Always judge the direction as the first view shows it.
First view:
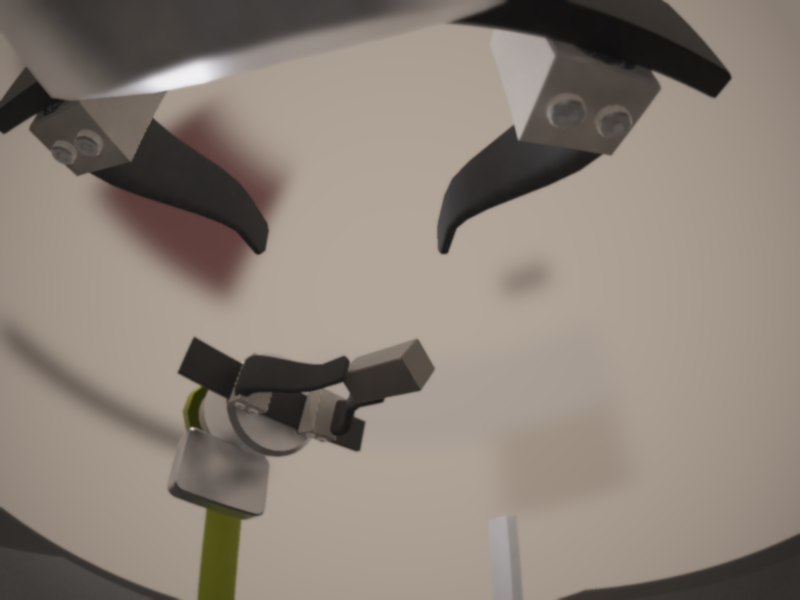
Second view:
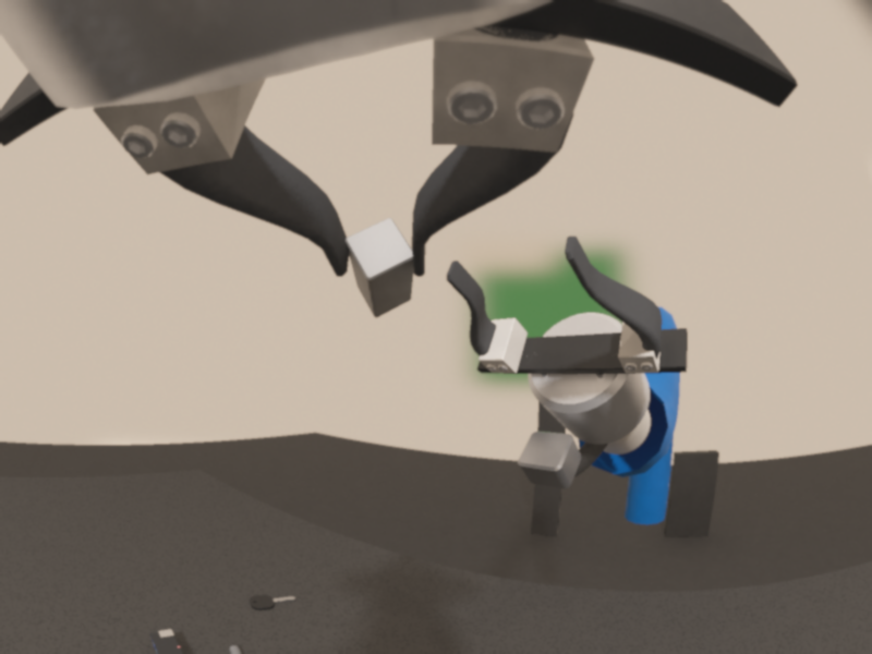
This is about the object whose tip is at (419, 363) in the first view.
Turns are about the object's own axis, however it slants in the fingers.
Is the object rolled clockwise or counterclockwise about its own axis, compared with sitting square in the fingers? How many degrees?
31° clockwise
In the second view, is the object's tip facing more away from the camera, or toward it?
away
